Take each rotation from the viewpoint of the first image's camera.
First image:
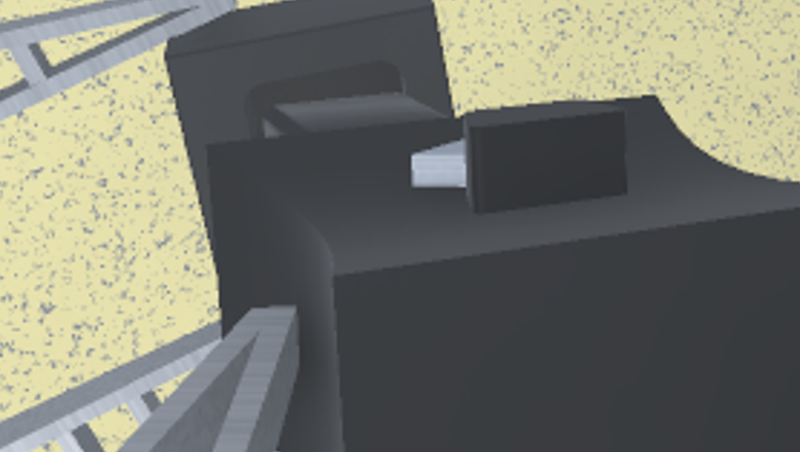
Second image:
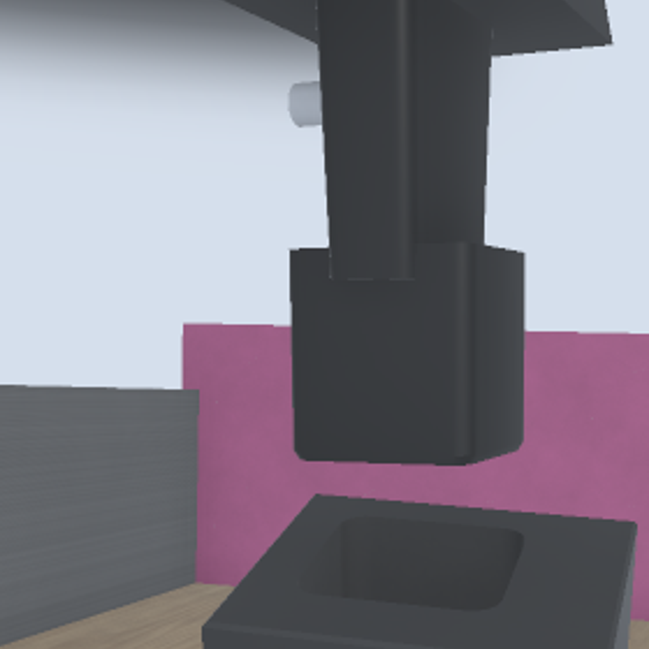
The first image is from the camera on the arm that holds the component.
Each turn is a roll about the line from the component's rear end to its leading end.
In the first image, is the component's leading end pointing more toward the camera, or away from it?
Away
